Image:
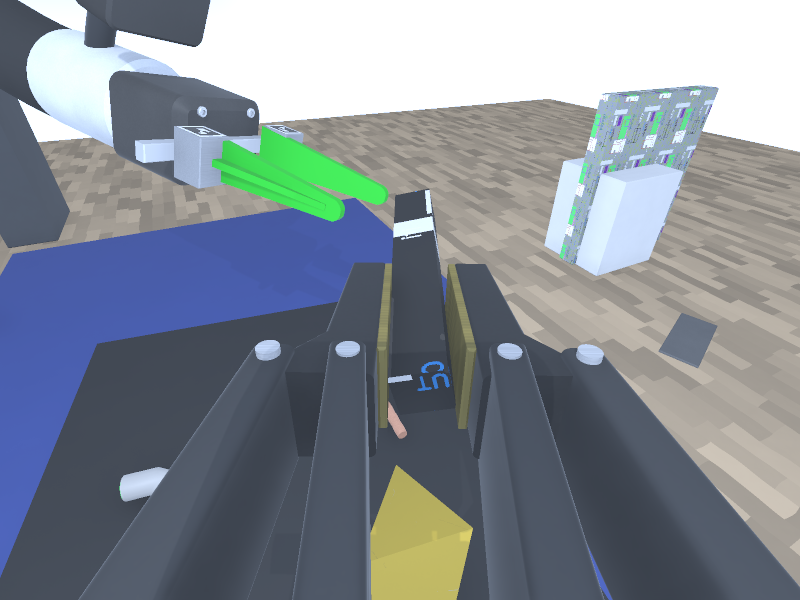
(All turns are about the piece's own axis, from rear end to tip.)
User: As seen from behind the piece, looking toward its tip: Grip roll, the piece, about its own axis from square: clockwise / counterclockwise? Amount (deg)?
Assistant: Counterclockwise, 13°
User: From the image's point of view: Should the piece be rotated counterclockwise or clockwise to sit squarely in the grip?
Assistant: Clockwise
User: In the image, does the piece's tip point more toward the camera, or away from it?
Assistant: Away
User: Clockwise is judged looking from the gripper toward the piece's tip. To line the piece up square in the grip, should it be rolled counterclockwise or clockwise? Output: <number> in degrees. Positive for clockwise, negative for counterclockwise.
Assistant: 13
